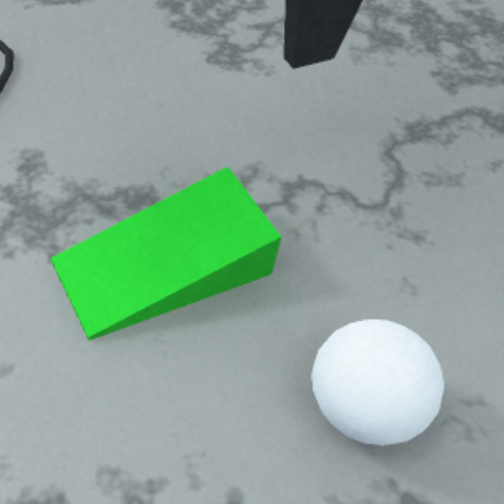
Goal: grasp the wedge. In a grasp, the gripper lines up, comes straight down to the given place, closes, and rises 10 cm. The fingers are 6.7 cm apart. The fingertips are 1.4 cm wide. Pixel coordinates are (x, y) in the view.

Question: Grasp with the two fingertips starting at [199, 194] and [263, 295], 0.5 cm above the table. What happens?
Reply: It's held firmly, and lifts cleanly.
